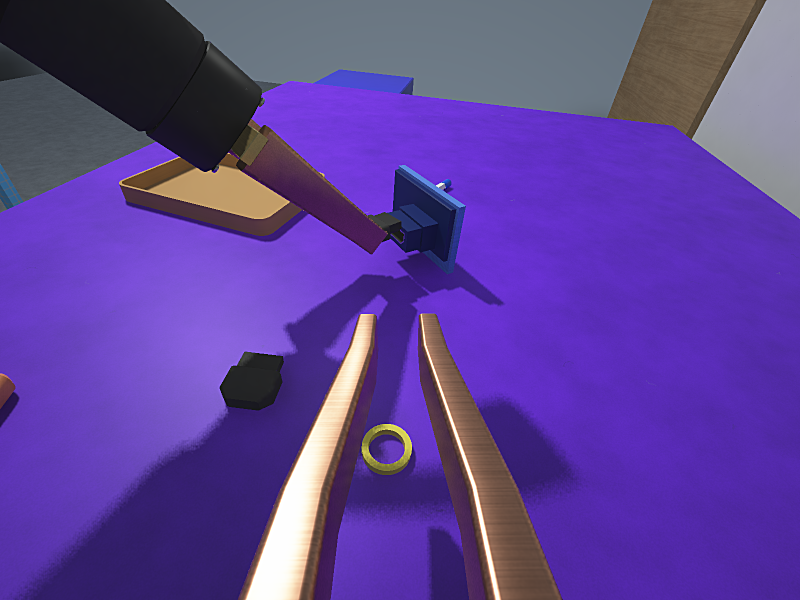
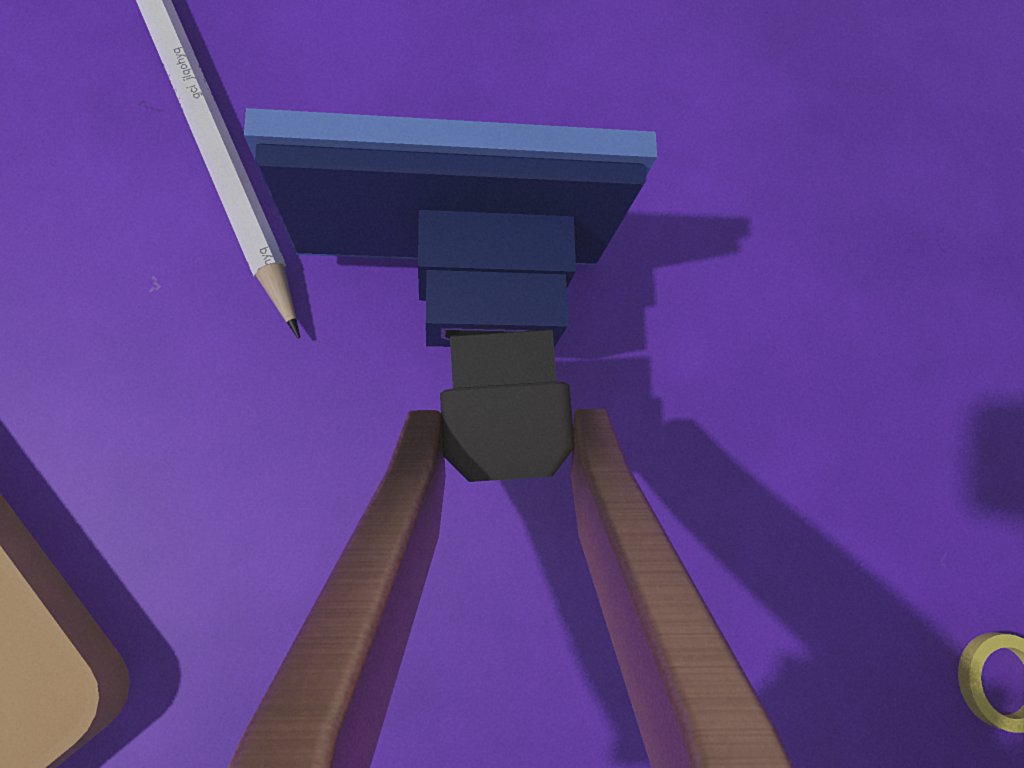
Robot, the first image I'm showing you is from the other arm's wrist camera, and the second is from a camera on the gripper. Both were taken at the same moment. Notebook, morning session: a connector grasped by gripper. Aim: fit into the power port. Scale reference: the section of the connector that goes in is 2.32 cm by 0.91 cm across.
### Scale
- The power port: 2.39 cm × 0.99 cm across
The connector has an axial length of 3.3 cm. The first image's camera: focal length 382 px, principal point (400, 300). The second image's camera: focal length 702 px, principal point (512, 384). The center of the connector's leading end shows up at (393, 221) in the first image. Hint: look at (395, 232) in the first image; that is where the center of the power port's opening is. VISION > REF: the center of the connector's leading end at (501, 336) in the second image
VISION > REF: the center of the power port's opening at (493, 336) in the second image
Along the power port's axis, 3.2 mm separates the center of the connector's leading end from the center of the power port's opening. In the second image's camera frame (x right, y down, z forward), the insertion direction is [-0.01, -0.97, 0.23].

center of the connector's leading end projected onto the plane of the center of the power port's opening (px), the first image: (397, 220)

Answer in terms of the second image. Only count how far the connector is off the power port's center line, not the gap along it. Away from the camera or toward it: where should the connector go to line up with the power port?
Away from it
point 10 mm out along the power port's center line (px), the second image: (494, 376)

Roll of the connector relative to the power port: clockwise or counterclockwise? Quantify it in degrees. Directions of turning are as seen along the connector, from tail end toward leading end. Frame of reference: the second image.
counterclockwise, 6 degrees
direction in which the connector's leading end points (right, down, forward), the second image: [-0.07, -0.99, 0.13]
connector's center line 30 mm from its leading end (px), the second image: (509, 466)

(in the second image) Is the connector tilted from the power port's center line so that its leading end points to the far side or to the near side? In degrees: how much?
near side, 6 degrees

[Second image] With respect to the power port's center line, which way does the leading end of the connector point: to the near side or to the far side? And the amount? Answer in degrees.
near side, 6 degrees
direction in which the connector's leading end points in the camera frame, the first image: [0.82, -0.39, 0.41]

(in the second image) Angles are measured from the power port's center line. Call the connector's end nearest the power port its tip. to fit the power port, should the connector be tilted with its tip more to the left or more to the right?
right
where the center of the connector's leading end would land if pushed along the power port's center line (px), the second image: (501, 323)
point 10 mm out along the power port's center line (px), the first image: (385, 235)
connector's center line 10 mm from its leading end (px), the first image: (382, 225)

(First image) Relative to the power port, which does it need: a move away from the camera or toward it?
away

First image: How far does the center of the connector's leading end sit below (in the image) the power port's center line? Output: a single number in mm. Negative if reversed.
-8.8

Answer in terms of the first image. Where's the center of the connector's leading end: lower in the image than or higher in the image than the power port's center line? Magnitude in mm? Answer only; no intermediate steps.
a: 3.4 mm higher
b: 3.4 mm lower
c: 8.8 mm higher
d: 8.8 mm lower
c
